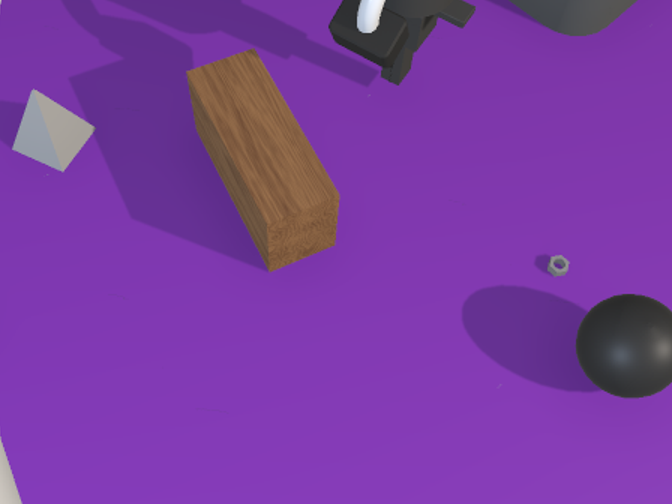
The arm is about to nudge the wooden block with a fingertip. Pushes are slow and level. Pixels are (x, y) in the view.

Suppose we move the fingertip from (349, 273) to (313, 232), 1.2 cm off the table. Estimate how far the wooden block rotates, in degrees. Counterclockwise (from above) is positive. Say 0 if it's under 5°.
0
